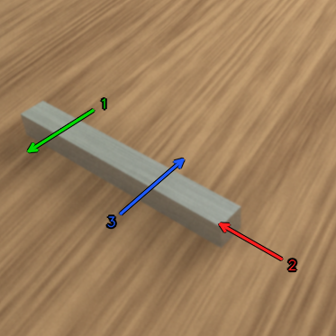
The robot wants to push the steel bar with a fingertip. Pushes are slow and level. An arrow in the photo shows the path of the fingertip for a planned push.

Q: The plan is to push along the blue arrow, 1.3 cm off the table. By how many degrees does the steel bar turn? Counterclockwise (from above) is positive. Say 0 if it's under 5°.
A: 31
